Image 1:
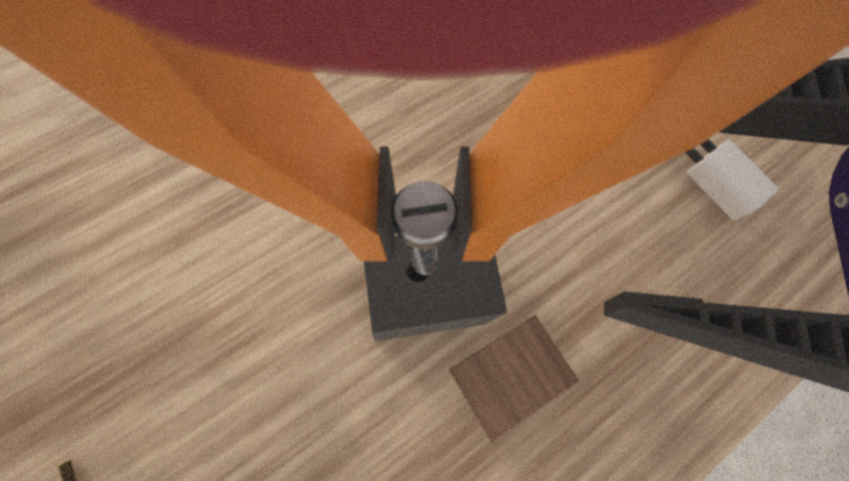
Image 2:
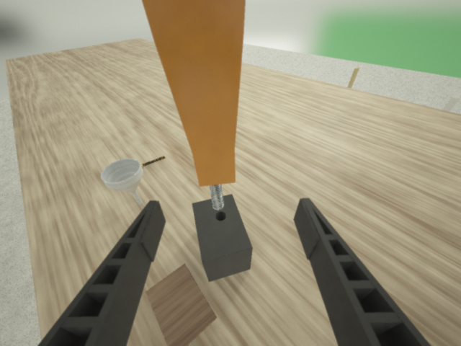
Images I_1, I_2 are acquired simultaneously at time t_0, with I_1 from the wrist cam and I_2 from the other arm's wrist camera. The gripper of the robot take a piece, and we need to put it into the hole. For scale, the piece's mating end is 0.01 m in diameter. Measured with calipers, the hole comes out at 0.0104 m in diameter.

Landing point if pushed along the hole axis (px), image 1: [421, 273]

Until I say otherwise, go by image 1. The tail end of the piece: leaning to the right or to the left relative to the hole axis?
Left

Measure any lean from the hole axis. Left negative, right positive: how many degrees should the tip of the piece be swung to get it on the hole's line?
-5°
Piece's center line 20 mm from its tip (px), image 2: [216, 189]
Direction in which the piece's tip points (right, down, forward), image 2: [0.05, 0.76, 0.64]
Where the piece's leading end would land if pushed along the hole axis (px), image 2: [219, 217]
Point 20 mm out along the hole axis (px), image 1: [421, 259]
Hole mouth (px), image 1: [417, 270]
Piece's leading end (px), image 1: [424, 263]
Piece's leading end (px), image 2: [218, 206]
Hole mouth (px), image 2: [220, 216]
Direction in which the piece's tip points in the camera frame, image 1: [0.00, 0.29, 0.96]
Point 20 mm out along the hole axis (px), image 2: [219, 202]
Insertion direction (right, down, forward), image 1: [-0.08, 0.29, 0.95]
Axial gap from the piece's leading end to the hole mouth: 17.7 mm

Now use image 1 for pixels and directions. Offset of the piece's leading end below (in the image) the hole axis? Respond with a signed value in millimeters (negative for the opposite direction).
1.0
